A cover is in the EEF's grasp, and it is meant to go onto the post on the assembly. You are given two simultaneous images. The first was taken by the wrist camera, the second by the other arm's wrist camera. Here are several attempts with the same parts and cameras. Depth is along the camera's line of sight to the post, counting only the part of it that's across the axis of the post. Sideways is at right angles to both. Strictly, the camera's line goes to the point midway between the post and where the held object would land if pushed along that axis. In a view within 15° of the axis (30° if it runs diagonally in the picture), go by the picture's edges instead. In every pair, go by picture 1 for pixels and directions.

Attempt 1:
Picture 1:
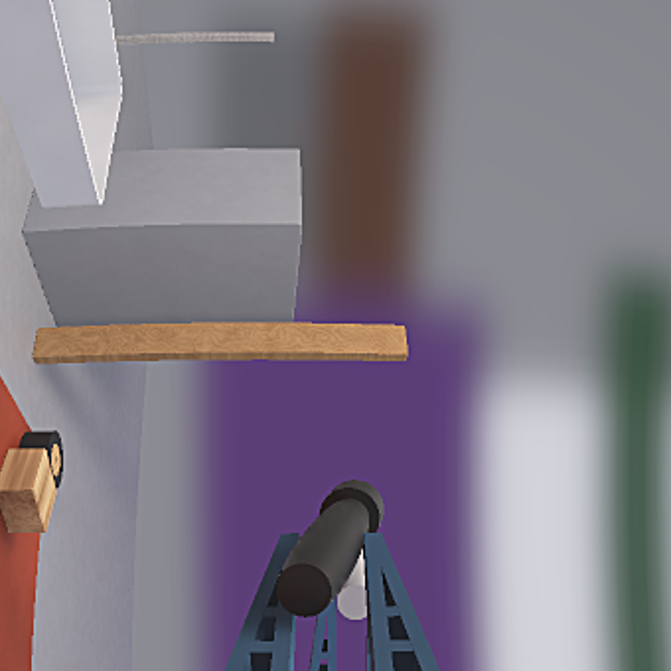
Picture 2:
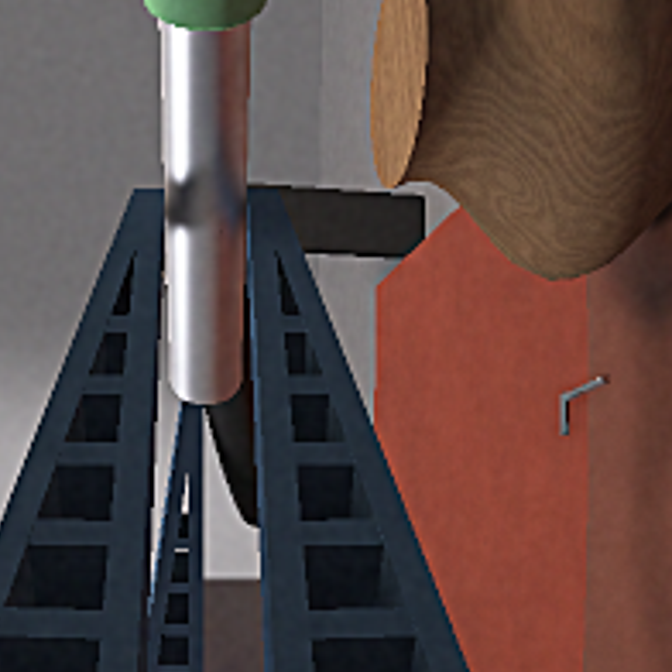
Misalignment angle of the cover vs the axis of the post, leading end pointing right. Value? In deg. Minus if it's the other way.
9
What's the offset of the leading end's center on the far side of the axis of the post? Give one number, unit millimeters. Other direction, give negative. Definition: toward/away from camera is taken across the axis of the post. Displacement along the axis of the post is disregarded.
-26.1
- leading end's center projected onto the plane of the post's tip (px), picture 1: [355, 506]
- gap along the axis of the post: 1.8 mm

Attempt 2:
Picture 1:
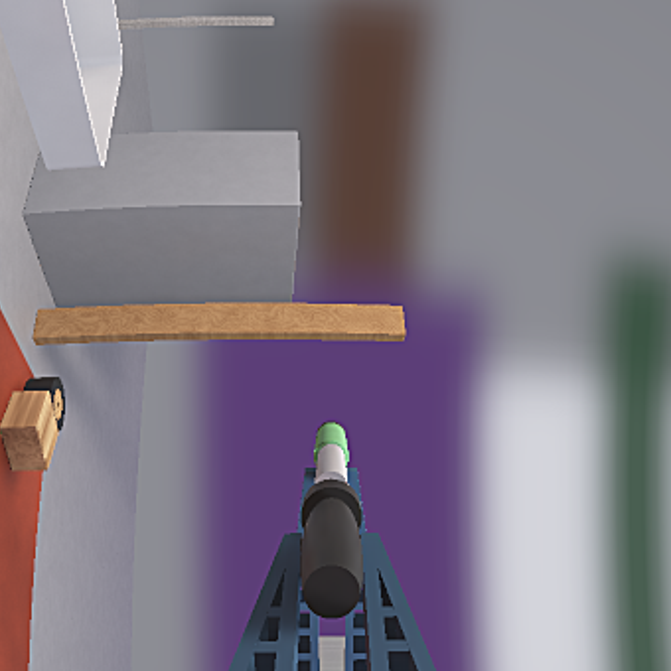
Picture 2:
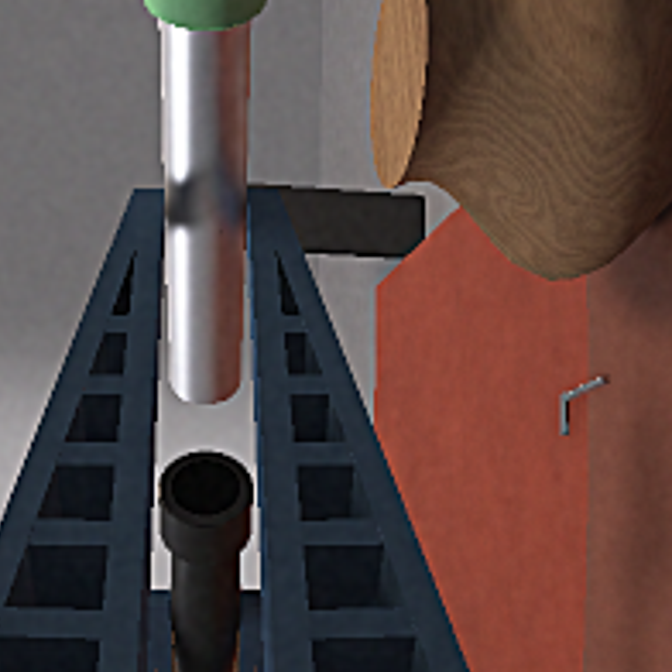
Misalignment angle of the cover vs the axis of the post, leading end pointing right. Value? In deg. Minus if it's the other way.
0
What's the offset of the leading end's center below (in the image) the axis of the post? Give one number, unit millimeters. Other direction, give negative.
0.0
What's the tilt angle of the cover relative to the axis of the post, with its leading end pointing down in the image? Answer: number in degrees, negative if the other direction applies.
0
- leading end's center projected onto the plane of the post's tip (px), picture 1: [331, 488]
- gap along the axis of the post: 26.4 mm

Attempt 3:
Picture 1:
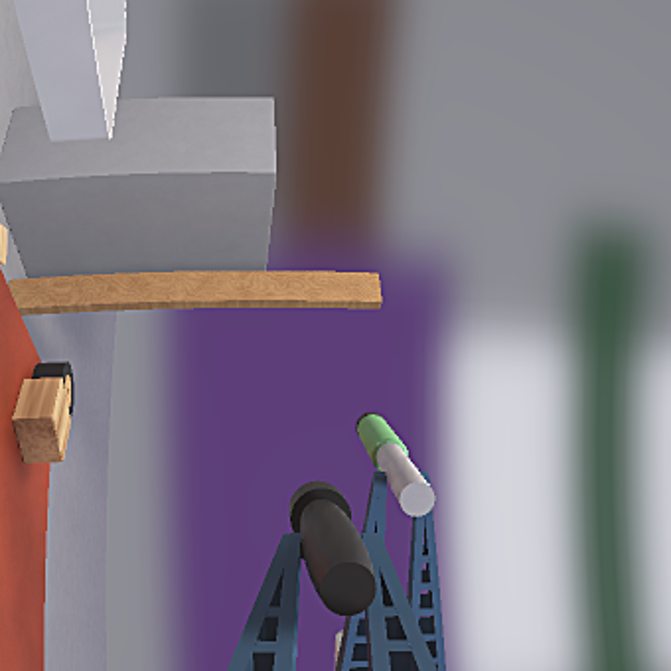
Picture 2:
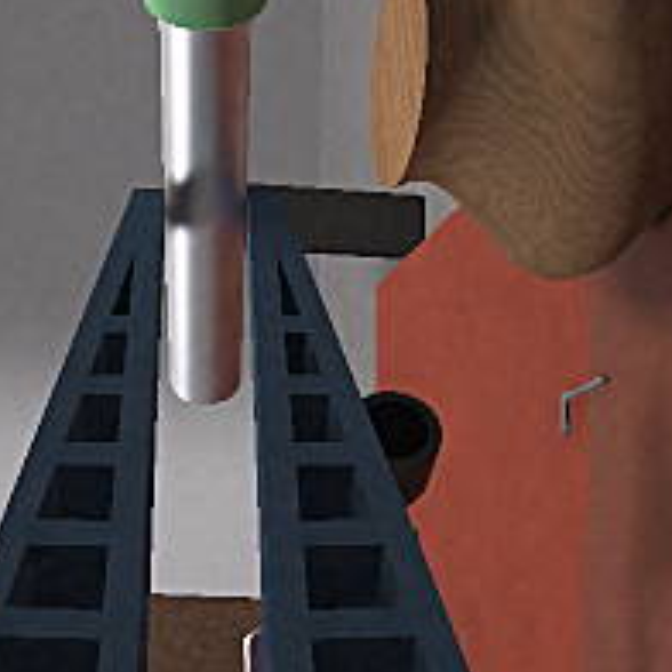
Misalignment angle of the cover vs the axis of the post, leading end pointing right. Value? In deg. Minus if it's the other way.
-4
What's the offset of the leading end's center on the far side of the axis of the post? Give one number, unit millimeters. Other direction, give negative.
-11.3
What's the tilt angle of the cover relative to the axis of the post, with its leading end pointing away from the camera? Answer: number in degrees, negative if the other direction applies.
2
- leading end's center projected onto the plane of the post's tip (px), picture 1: [316, 495]
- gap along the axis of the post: 14.0 mm

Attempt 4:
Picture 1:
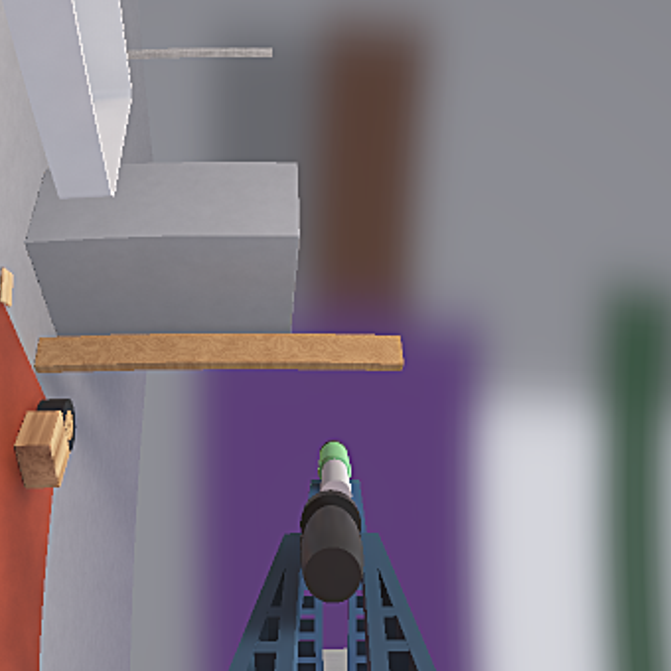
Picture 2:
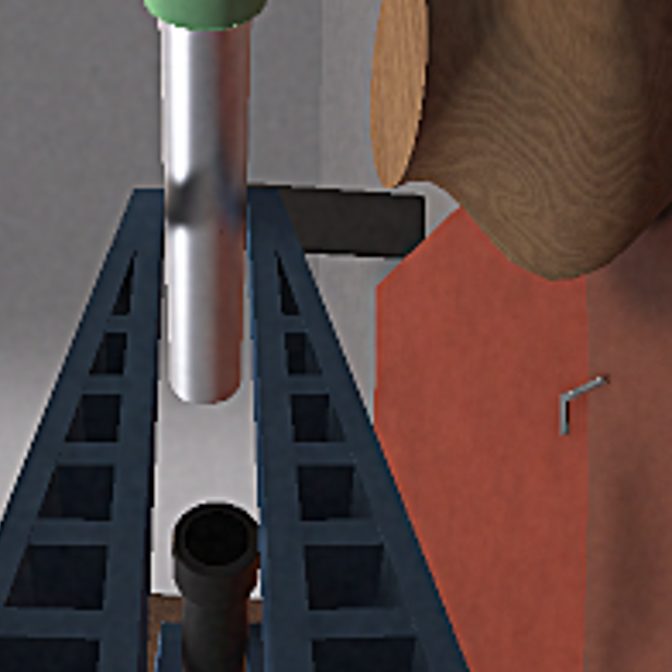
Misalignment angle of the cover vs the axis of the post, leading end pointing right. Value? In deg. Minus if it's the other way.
0
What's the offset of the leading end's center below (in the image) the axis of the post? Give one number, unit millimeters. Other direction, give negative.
-0.8
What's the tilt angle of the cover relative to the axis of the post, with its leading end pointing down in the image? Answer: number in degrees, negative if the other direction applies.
3
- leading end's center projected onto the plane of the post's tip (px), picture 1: [330, 493]
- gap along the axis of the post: 42.2 mm

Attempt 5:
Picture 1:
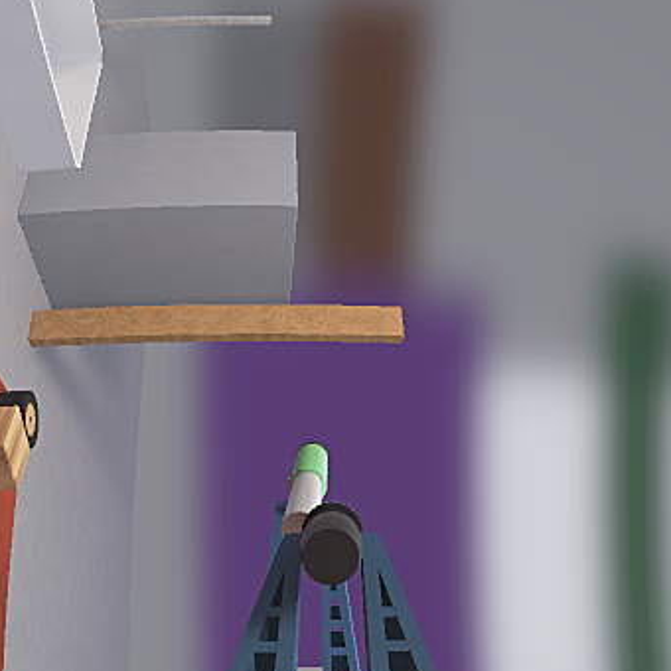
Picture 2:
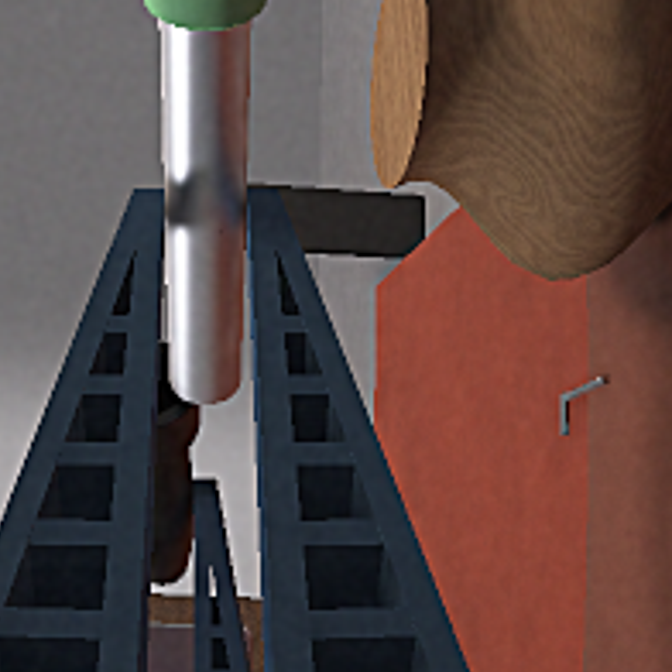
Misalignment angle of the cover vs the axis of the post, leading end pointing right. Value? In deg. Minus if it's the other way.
0
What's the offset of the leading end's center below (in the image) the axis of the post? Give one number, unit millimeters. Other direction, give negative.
-0.4
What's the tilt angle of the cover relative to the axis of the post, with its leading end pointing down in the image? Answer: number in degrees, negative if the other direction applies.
10
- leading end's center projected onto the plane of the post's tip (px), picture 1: [332, 528]
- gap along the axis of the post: 1.6 mm
